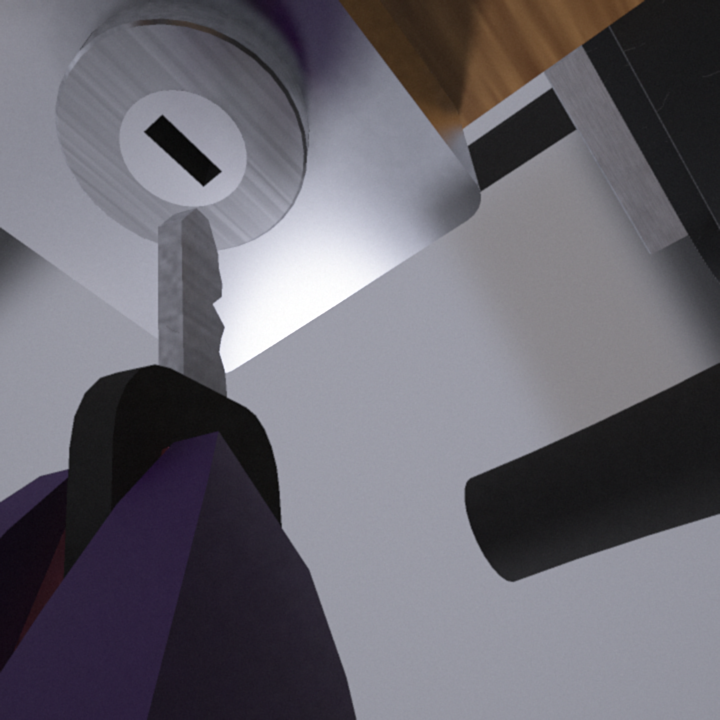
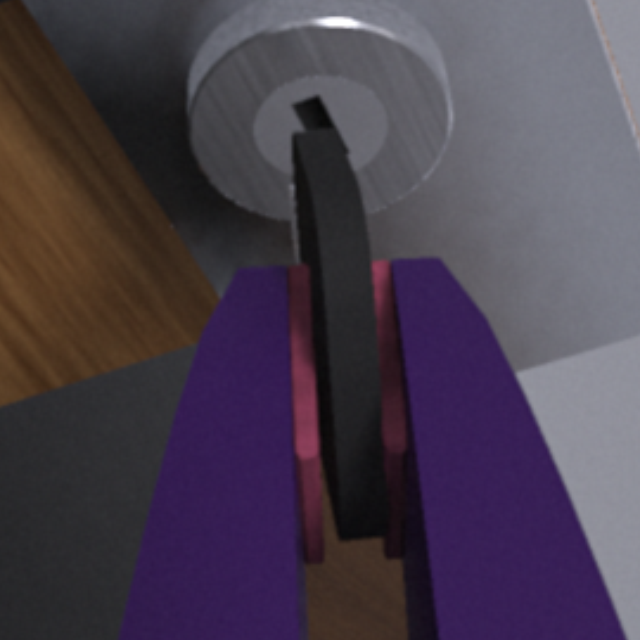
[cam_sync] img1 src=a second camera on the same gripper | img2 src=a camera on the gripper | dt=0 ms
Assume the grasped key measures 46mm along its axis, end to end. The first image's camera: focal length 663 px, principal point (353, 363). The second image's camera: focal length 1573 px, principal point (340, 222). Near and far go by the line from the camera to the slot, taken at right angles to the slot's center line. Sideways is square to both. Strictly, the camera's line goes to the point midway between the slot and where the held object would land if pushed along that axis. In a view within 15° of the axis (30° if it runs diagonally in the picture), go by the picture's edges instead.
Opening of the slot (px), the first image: (183, 151)
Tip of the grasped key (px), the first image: (191, 217)
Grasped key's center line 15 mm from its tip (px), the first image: (194, 358)
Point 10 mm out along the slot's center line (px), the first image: (167, 199)
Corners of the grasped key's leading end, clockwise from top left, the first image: (174, 214), (196, 207), (208, 219), (187, 225)
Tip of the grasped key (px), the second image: (302, 205)
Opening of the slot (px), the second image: (320, 128)
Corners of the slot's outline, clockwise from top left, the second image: (290, 104), (319, 94), (350, 152), (322, 162)
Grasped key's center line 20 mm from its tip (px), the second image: (321, 274)
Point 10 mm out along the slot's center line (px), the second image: (326, 193)
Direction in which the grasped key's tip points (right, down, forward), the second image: [-0.11, -0.31, 0.95]
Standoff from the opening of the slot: 12.7 mm
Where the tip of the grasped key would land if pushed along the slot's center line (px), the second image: (296, 121)
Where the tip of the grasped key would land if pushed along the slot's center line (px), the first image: (209, 154)

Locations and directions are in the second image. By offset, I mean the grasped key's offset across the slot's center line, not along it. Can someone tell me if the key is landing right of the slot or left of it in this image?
It's landing left of it.

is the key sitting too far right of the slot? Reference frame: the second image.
no

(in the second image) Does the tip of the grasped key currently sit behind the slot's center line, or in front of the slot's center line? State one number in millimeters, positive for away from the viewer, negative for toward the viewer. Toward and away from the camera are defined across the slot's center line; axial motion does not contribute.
-1.3

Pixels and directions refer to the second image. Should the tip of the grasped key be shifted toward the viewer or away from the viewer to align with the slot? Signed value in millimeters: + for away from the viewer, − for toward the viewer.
1.3

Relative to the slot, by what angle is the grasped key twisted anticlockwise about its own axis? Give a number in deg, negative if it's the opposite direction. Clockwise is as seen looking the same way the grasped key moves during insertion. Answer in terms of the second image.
-20

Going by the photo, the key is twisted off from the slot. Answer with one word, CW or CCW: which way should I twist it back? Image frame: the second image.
CCW

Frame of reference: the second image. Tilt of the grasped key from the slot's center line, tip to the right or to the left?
Left

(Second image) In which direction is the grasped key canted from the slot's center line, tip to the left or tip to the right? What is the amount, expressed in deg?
Left, 4 degrees

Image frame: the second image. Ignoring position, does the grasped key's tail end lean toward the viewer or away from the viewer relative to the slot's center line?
Toward

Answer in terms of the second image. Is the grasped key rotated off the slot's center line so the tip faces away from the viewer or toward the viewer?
Away

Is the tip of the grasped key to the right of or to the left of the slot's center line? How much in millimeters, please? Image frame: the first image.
Right, 2.7 mm

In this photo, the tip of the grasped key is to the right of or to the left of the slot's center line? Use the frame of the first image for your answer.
Right
